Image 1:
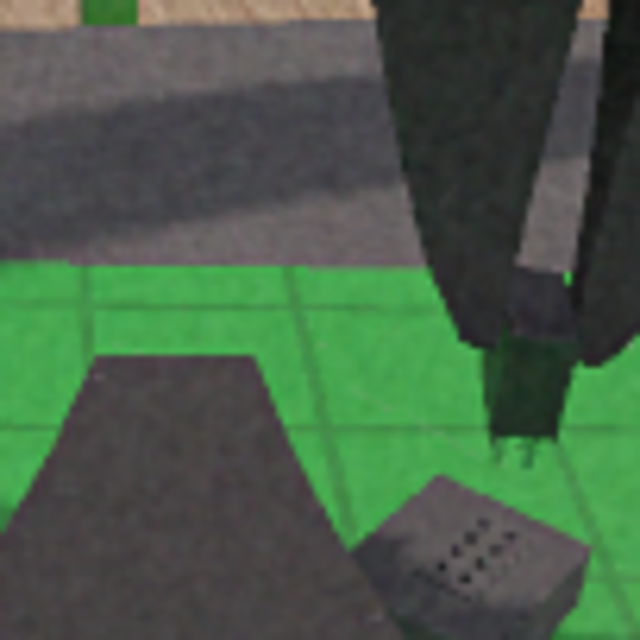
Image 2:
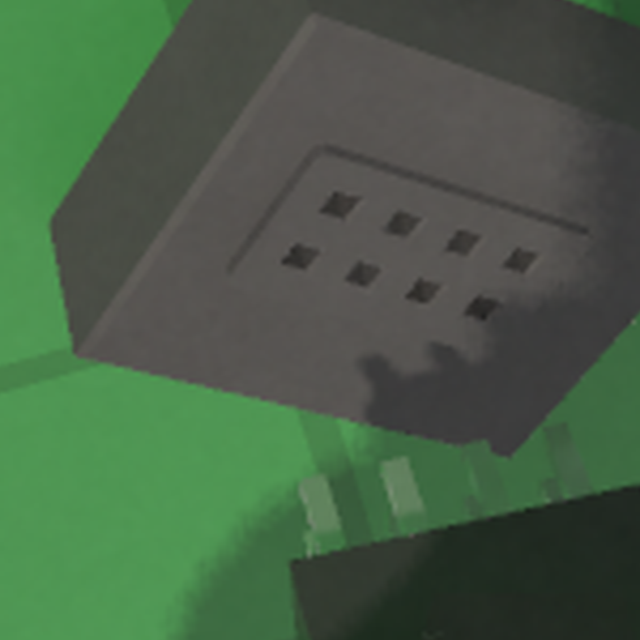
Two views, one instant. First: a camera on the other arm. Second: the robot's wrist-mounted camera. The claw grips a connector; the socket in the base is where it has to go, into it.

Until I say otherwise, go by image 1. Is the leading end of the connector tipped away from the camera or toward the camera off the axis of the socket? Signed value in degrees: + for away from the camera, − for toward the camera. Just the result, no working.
1
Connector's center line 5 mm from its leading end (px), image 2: (456, 546)
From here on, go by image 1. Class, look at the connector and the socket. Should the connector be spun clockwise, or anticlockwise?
clockwise
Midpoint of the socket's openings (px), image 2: (414, 261)
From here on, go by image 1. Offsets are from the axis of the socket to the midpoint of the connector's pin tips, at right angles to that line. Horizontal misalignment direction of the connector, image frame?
right
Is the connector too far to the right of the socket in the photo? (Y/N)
Y
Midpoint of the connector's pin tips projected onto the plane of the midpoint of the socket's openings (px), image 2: (361, 246)
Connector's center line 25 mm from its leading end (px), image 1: (537, 308)
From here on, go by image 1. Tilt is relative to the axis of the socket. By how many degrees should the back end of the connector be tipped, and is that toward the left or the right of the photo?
2°, toward the left.
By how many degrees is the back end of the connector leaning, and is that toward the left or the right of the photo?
2°, toward the right.
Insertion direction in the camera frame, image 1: [-0.05, 0.82, 0.57]
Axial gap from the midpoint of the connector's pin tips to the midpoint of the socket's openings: 21.1 mm
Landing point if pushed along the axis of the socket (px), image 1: (487, 538)
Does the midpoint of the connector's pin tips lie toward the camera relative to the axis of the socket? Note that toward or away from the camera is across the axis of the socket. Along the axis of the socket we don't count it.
No
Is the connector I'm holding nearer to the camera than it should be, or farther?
It's farther than it should be.
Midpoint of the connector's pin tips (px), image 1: (507, 437)
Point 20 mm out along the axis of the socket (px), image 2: (487, 484)
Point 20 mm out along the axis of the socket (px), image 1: (493, 454)
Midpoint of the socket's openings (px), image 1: (474, 550)
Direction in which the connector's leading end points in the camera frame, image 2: [-0.29, -0.73, 0.62]
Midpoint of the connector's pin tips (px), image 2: (435, 485)
